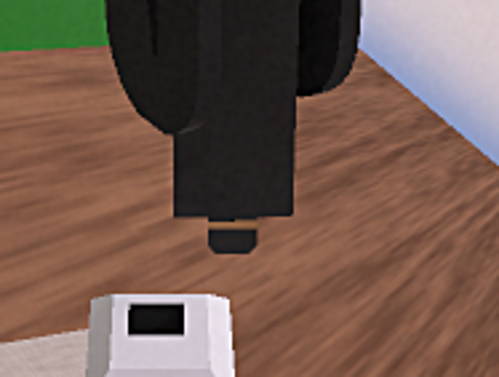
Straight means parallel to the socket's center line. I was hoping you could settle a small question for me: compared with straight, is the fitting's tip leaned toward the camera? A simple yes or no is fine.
Yes
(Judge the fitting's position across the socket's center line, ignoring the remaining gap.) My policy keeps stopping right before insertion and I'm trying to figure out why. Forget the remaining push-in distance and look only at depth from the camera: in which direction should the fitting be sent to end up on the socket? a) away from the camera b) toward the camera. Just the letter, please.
b
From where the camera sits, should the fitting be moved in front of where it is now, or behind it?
in front
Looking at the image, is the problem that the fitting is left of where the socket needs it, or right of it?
It's right of it.
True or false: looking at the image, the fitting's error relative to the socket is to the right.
True
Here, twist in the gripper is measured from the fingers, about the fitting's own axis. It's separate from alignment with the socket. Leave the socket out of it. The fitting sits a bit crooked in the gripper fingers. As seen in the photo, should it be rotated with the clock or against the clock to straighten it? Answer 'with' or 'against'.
against
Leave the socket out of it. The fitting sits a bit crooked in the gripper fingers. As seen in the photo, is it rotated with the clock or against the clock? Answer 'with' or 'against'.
with
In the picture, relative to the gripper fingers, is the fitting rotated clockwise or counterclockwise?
It's rotated clockwise.
